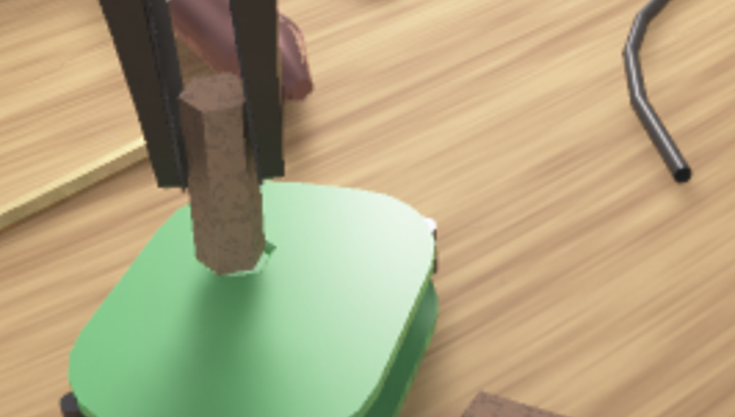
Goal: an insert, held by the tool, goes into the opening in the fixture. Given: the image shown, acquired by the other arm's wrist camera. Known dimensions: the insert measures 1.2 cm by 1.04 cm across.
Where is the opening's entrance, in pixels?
(237, 254)

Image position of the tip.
(230, 253)

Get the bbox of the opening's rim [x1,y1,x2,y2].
[203, 234, 270, 274]

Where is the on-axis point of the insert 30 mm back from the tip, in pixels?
(217, 104)

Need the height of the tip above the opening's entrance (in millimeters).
2.8 mm

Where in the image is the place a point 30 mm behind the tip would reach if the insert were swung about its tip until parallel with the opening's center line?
(205, 102)

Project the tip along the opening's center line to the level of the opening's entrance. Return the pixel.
(232, 266)

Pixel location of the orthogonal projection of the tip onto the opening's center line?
(234, 241)

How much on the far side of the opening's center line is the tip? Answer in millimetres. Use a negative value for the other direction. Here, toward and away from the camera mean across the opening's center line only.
-3.3

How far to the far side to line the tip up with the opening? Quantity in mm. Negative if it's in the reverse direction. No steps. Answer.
3.3

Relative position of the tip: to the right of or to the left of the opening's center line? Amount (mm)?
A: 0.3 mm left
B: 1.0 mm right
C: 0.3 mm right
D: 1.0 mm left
D

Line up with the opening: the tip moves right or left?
right
